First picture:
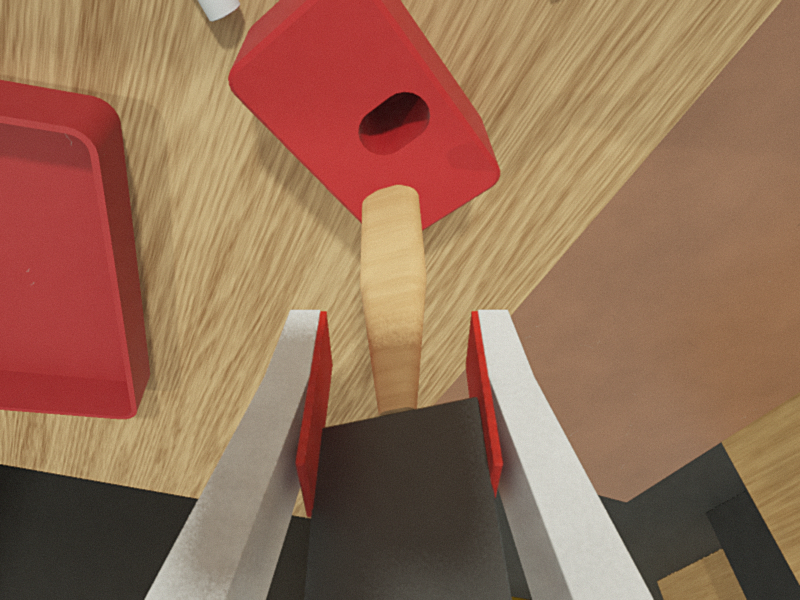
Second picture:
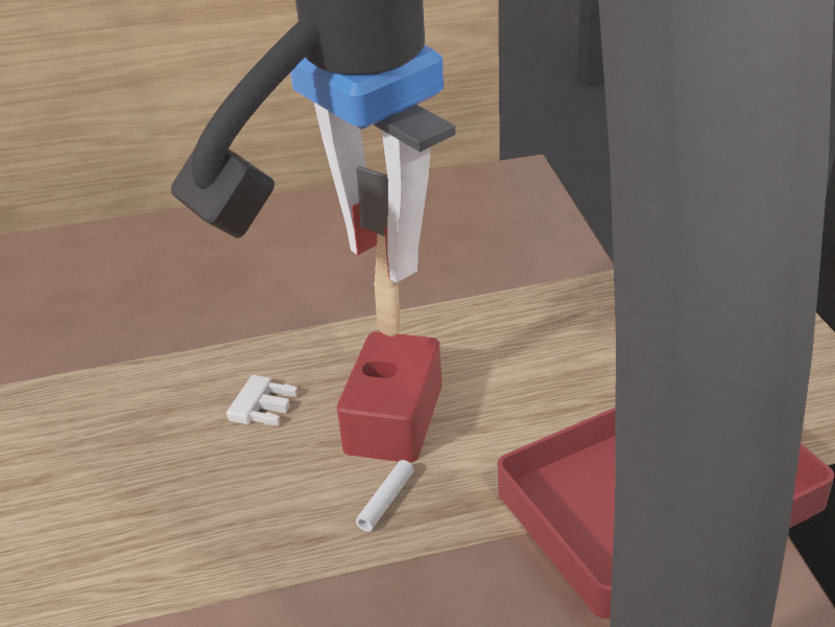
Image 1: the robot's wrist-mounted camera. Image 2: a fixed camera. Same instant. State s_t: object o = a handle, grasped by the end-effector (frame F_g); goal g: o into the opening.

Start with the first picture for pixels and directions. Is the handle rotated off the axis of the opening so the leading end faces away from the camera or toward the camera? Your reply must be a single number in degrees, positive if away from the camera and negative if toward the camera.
-1
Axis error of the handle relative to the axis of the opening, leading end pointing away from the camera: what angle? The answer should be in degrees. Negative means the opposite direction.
-1
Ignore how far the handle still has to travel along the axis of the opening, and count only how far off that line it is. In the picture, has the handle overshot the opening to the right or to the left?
It has overshot to the left.
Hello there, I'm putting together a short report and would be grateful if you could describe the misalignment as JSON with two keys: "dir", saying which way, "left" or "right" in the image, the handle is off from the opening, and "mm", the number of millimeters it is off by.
{"dir": "left", "mm": 2.8}
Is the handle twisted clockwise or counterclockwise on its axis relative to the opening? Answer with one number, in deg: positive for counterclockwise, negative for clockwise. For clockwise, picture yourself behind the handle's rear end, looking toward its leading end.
-20
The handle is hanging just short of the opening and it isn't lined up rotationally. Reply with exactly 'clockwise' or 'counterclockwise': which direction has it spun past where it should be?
clockwise
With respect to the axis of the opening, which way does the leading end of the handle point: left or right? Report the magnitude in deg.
Right, 1°
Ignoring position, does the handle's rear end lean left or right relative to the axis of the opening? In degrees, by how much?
Left, 1°
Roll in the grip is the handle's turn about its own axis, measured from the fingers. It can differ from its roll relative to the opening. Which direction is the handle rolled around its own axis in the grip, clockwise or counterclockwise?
Counterclockwise
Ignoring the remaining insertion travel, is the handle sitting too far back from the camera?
Yes.
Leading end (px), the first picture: (390, 194)
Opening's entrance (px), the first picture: (393, 124)
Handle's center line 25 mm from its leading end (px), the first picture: (392, 251)
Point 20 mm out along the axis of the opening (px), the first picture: (397, 157)
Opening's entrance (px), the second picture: (379, 369)
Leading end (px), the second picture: (389, 333)
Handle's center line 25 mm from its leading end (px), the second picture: (387, 300)
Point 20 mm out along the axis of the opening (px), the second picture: (377, 344)
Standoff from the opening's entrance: 25.9 mm
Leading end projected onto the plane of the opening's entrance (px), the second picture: (392, 365)
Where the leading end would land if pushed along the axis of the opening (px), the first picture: (386, 149)
